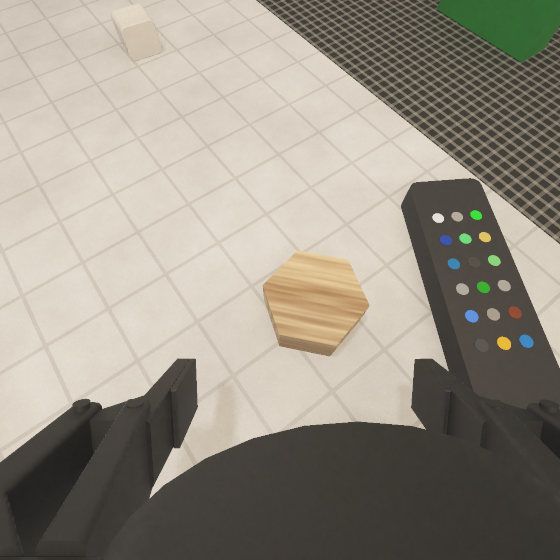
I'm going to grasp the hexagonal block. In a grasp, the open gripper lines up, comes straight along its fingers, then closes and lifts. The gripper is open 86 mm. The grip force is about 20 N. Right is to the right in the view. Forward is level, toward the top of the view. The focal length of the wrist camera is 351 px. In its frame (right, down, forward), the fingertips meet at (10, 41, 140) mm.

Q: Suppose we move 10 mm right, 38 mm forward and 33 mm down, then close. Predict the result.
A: It slips out of the fingers as they lift.

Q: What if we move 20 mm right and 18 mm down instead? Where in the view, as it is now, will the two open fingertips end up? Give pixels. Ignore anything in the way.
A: (251, 389) and (443, 389)

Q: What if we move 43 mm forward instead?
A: (206, 284) and (397, 285)

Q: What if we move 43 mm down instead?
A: (215, 396) and (383, 396)

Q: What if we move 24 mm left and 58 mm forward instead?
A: (157, 255) and (340, 256)
